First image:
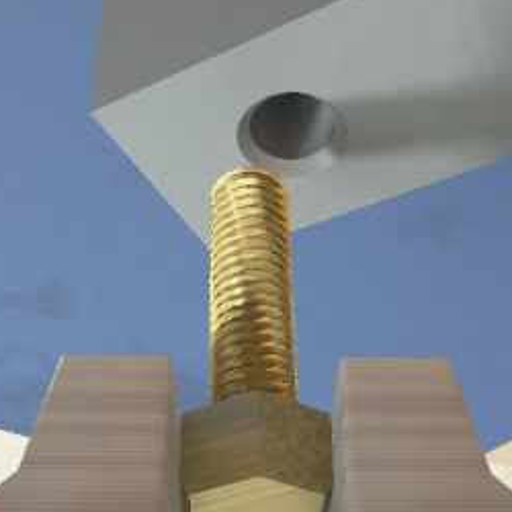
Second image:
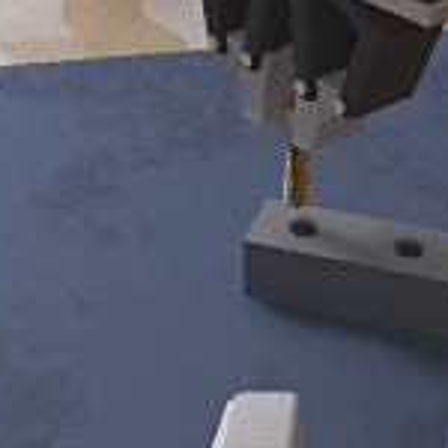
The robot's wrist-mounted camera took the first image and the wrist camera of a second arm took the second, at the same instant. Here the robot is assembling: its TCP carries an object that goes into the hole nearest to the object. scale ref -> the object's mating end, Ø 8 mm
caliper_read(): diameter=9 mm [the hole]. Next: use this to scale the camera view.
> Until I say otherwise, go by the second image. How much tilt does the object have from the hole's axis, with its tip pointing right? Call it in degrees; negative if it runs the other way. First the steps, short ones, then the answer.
Tip at (295, 202)
10 mm back along its center line: (297, 176)
If it were straight, that would be at (295, 176)
The difference has a component of 1.7 px right
At about 3.14 px/mm, that's 1.7 / 3.14 = 0.5 mm
Its rear end leans asin(0.5 / 10) = 3° that way, so its tip points left
=> -3
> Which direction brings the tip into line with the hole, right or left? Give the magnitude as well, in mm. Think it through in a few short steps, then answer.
Tip at (295, 202), hole at (304, 227)
Gap along the axis ≈ 7.7 mm
Pushed straight in, it lands at (295, 221)
Its miss has a component of 9.8 px left
Scale that way ≈ 3.05 px/mm
Offset = 9.8 / 3.05 = 3.2 mm
=> Right, 3.2 mm
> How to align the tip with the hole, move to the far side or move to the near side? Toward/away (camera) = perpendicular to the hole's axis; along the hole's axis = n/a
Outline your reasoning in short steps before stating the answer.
The second image: tip at (295, 202), hole at (304, 227)
The first image: tip at (249, 195), hole at (292, 136)
Let g be the gap along the axis, d the offset away from the second image's camera, and s the offset to the right in the second image
s ≈ -3.2 mm
In the second image it looks 8.0 mm out along the axis: 0.81 g + 0.59 d = 8.0
In the first image it looks 5.3 mm out along the axis: 0.7 g - 0.53 d - 0.48 s = 5.3
Solving: g = 7.7 mm, d = 3.0 mm
=> Near side
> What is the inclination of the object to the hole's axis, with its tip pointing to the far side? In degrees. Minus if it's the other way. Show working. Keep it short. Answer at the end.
Tip at (295, 202)
10 mm back along its center line: (297, 176)
If it were straight, that would be at (295, 176)
The difference has a component of 0.4 px to the far side
At about 1.74 px/mm, that's 0.4 / 1.74 = 0.2 mm
Its rear end leans asin(0.2 / 10) = 1° that way, so its tip points to the near side
=> -1
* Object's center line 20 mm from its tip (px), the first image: (252, 359)
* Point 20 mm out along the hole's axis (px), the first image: (294, 295)
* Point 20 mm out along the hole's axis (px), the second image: (305, 175)
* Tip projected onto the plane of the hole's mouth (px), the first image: (250, 137)
